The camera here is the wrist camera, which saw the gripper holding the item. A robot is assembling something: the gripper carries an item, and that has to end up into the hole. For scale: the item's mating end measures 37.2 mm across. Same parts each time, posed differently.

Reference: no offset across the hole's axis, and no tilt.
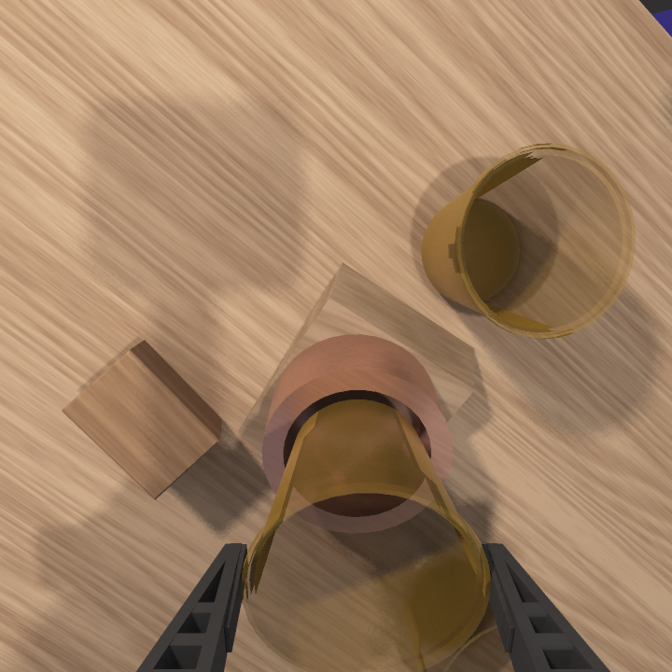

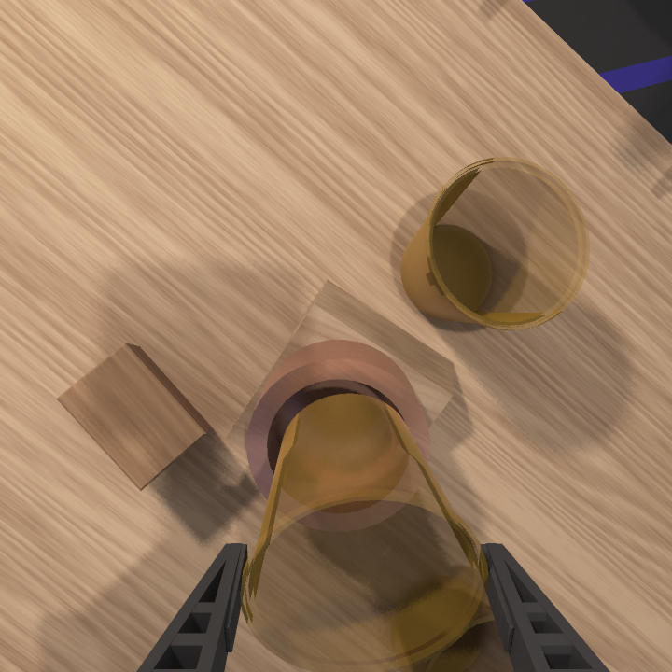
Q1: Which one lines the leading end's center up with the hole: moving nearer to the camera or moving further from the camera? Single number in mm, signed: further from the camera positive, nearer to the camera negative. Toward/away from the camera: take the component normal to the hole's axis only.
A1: 2.2
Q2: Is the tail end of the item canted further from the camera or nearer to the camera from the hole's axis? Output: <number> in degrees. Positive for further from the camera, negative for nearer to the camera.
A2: 13.1
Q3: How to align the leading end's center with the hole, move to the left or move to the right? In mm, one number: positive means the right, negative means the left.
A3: -2.3
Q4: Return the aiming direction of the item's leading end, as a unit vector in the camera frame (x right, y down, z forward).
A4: [-0.06, -0.41, 0.91]
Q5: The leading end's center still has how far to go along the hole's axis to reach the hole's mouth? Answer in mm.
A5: 6.5 mm

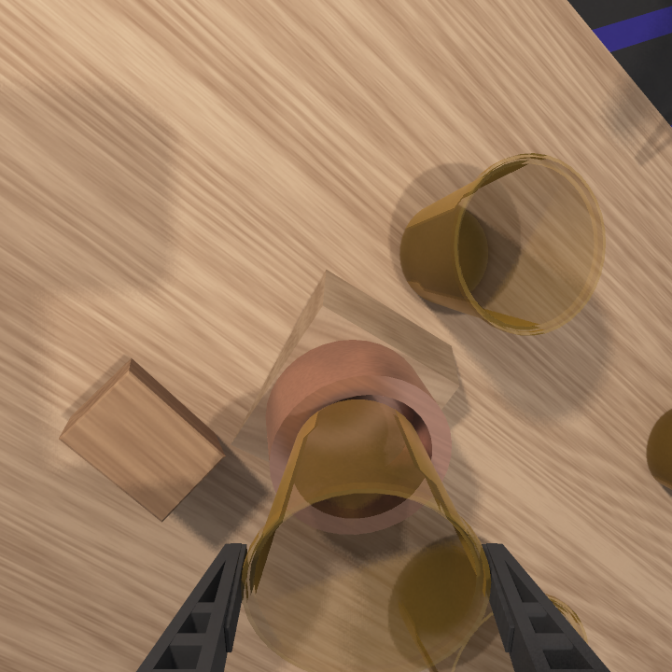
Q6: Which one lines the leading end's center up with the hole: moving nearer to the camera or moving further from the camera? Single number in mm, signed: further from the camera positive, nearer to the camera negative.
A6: 3.7
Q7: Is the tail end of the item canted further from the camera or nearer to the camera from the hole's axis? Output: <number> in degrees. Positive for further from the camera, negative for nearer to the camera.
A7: -3.0
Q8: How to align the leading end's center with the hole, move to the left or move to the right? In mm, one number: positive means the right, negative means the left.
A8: 1.3
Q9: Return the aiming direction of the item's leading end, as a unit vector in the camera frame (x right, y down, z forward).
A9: [0.00, -0.36, 0.93]
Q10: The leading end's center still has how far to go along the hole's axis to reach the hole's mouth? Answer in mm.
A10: 3.0 mm

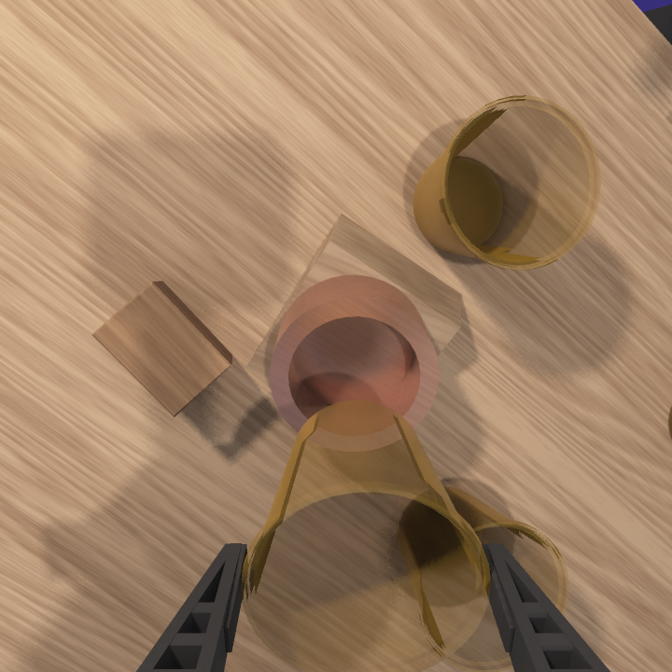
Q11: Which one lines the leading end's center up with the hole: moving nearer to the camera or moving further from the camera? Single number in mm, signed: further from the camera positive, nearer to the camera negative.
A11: -12.7
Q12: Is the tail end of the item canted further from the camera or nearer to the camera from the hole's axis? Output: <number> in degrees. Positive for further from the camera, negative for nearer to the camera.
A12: -0.5
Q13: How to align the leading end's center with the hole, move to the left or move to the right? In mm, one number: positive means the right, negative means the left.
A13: 0.9
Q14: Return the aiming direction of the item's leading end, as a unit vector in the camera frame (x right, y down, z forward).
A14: [0.00, -0.35, 0.94]
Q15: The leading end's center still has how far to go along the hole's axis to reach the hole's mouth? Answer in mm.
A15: 26.2 mm

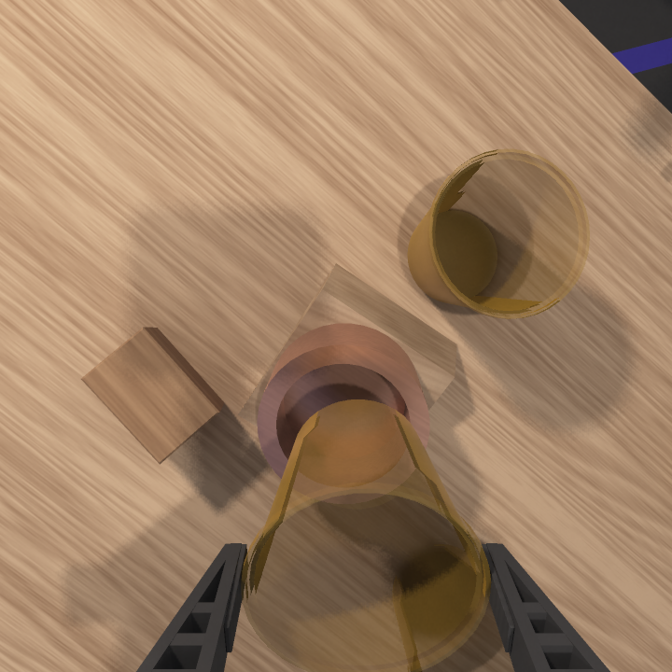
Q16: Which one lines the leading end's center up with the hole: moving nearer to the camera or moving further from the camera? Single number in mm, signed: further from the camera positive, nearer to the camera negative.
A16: -1.0
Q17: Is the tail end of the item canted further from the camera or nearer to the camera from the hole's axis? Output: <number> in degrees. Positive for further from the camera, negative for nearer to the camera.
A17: 5.6
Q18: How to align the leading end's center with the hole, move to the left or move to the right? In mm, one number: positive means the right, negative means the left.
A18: -4.4
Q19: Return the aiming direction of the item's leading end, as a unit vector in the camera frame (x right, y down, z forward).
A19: [0.00, -0.36, 0.93]
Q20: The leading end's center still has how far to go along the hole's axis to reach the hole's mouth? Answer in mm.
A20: 17.5 mm

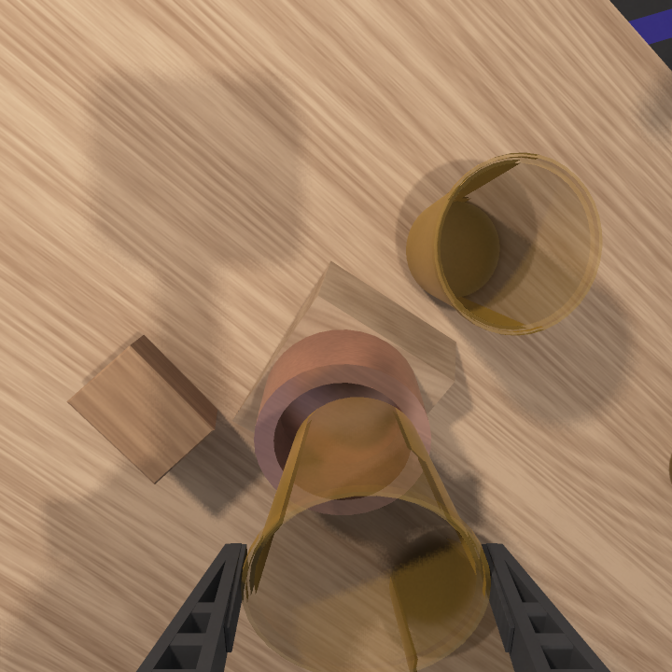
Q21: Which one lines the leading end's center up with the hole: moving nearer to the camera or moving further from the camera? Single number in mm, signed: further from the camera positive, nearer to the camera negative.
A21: 4.3
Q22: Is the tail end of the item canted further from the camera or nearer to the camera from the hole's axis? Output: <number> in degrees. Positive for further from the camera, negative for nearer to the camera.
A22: -0.1
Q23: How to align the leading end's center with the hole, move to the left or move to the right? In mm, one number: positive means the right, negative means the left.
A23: -4.1
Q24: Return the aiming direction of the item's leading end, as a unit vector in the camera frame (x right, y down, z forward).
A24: [0.00, -0.38, 0.92]
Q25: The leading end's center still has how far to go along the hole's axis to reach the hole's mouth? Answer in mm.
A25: 11.8 mm
